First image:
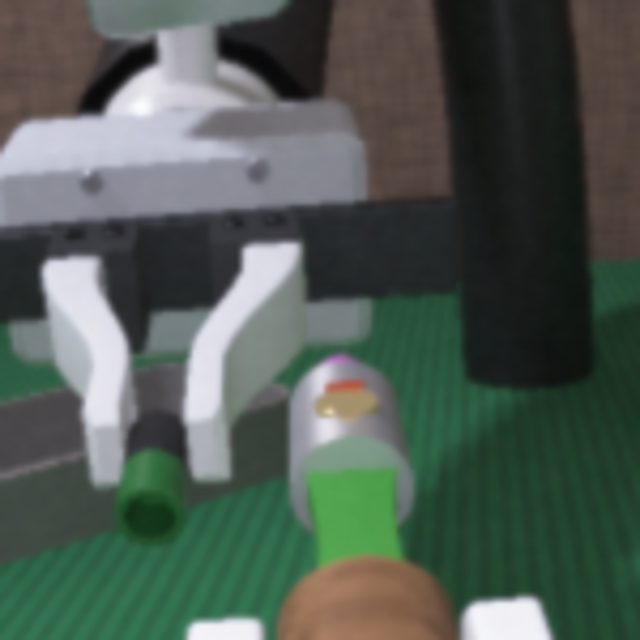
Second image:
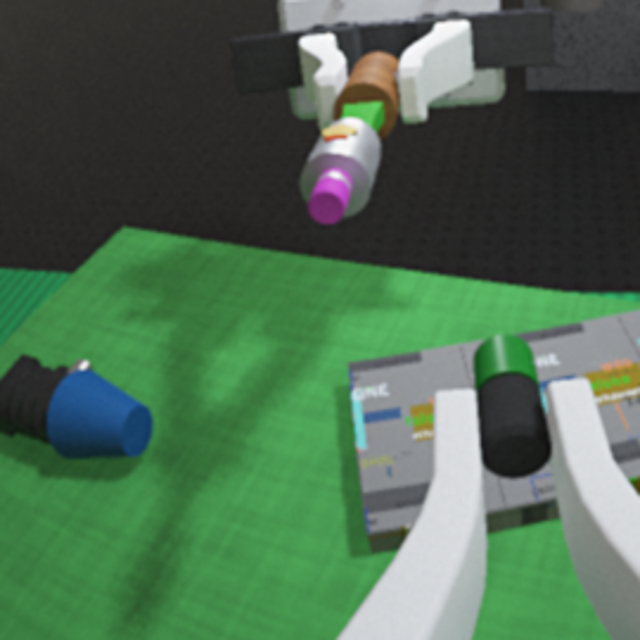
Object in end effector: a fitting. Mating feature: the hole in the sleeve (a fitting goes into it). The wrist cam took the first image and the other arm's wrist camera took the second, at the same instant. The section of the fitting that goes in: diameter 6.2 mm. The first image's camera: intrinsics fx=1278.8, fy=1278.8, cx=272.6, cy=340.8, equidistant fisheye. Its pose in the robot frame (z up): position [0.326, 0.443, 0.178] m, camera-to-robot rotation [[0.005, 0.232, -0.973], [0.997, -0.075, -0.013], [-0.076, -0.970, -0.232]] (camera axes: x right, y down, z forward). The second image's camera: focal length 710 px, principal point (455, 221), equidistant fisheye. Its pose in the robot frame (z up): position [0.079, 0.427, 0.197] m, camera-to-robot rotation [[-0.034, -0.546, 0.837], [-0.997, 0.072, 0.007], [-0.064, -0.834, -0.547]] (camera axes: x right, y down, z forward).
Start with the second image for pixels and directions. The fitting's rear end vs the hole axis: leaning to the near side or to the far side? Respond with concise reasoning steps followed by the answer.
Leading end at (326, 207)
50 mm back along its center line: (362, 117)
If it were straight, that would be at (358, 126)
The difference has a component of 9.2 px to the near side
At about 4.24 px/mm, that's 9.2 / 4.24 = 2.2 mm
Its rear end leans asin(2.2 / 50) = 3° that way, so its leading end points to the far side
Final answer: near side

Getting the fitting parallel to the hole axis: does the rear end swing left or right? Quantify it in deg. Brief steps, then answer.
Leading end at (326, 207)
50 mm back along its center line: (362, 117)
If it were straight, that would be at (358, 126)
The difference has a component of 3.4 px right
At about 4.36 px/mm, that's 3.4 / 4.36 = 0.8 mm
Its rear end leans asin(0.8 / 50) = 1° that way, so its leading end points left
Final answer: left, 1°

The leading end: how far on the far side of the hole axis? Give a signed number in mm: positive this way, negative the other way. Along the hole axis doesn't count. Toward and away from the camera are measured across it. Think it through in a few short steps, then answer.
The second image: leading end at (326, 207), hole at (503, 358)
The first image: leading end at (340, 379), hole at (149, 518)
Let g be the gap along the axis, d the offset away from the second image's camera, and s the offset to the right in the second image
s ≈ -30.2 mm
In the second image it looks 27.7 mm out along the axis: 0.56 g - 0.81 d - 0.19 s = 27.7
In the first image it looks -19.5 mm out along the axis: 0.53 g + 0.79 d + 0.31 s = -19.5
Solving: g = 10.5 mm, d = -19.9 mm
Final answer: -19.9

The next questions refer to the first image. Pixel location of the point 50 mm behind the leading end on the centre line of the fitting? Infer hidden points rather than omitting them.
(364, 608)

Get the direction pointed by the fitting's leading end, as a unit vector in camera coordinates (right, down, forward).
[0.01, -0.37, 0.93]

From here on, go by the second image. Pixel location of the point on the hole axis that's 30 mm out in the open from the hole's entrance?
(490, 274)

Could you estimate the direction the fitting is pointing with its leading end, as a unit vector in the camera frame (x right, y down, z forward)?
[0.00, 0.42, -0.91]

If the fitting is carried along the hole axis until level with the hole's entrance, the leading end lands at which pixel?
(316, 234)

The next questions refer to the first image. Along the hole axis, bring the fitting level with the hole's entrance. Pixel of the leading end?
(335, 343)
